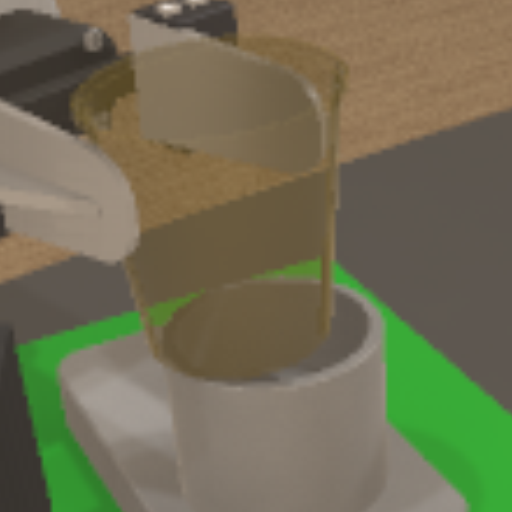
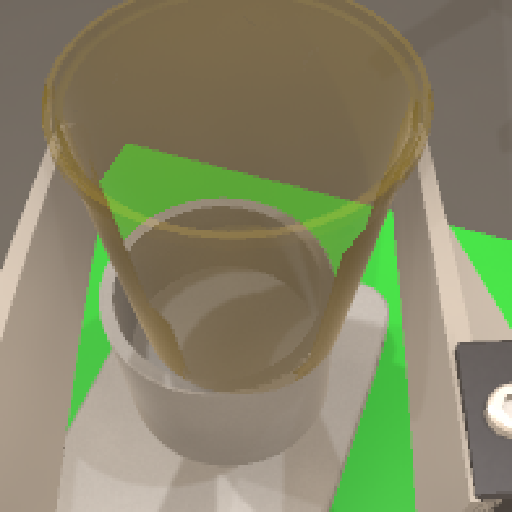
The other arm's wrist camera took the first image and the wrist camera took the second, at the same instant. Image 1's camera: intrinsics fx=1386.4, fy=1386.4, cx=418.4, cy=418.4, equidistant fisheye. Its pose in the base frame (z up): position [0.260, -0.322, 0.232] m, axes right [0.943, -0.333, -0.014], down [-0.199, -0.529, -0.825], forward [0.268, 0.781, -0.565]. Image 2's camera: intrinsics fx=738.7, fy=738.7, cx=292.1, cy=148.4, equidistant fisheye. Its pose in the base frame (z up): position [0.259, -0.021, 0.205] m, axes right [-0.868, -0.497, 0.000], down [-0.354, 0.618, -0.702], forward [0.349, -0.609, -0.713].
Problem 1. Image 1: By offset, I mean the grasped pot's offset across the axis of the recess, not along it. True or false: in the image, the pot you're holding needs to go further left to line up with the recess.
False
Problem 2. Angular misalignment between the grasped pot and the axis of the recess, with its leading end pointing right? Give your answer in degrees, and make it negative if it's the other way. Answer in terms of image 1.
2
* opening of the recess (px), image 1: [272, 328]
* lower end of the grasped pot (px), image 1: [239, 328]
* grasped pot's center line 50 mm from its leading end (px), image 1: [211, 102]
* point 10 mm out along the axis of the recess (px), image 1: [268, 285]
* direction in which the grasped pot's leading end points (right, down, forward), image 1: [0.04, 0.81, 0.59]
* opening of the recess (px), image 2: [216, 286]
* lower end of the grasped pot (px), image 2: [242, 303]
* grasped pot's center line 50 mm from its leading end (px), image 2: [237, 102]
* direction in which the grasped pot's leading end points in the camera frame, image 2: [-0.04, 0.70, 0.71]
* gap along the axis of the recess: 0.8 mm
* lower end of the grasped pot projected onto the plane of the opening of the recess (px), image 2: [242, 305]
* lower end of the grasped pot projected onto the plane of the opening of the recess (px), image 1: [239, 331]
